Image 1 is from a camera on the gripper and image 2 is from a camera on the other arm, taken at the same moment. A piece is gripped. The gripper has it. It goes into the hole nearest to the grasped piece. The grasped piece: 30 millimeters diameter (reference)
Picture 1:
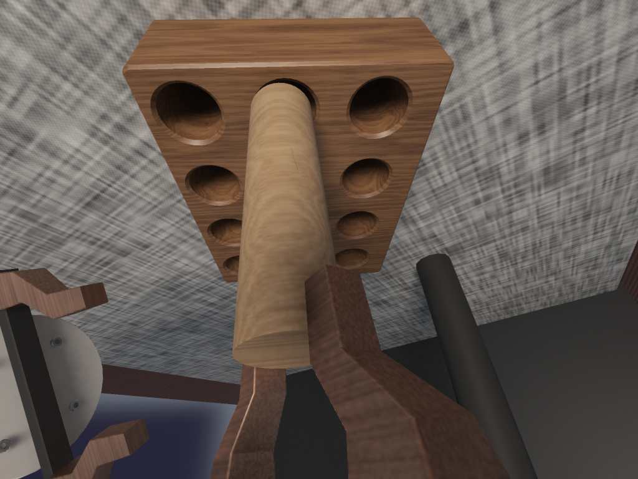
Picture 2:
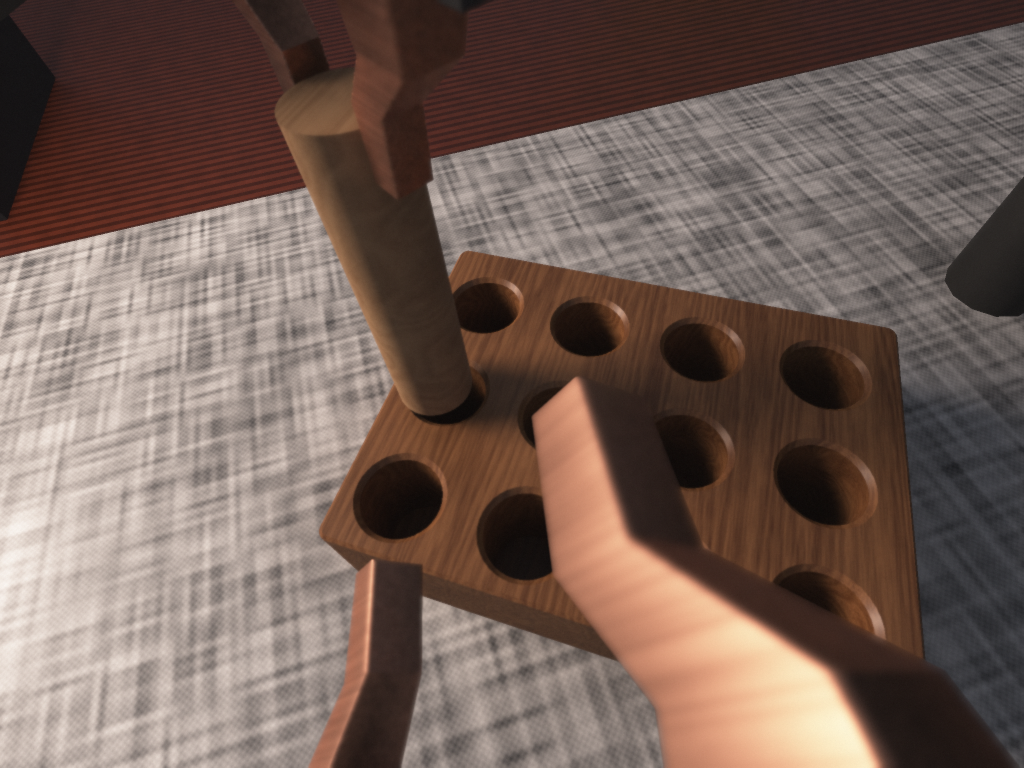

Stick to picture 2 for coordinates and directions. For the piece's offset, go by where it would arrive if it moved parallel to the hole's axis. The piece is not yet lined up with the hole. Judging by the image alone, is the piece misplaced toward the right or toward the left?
Toward the left
